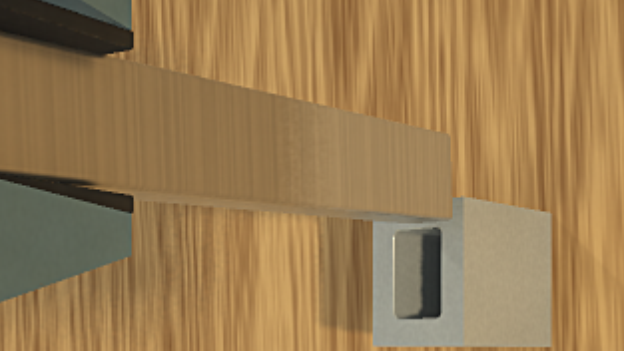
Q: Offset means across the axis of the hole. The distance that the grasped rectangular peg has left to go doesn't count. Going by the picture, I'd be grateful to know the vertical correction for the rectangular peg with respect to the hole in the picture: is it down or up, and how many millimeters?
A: Down, 13.8 mm
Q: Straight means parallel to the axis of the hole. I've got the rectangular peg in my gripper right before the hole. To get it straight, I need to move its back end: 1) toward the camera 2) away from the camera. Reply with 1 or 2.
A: 2
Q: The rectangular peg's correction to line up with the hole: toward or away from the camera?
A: Away
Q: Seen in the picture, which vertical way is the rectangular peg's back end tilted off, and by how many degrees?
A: Down, 2°
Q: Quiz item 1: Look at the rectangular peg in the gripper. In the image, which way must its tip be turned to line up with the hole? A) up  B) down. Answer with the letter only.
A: B
